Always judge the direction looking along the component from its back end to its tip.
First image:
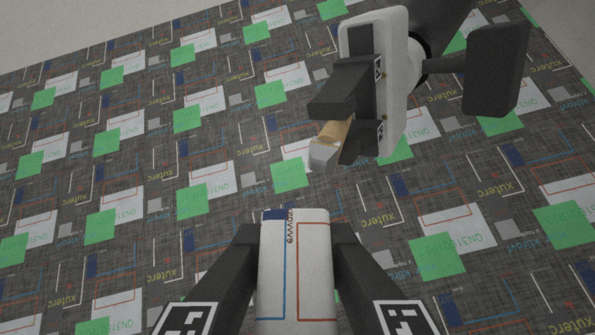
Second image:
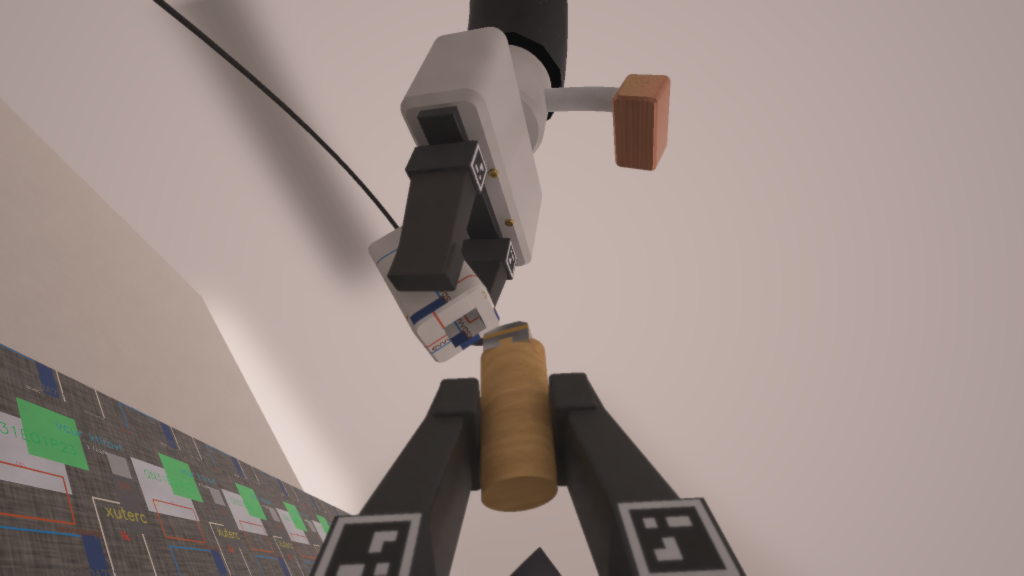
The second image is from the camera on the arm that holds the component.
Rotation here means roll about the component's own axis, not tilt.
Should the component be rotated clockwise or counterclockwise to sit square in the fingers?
Clockwise
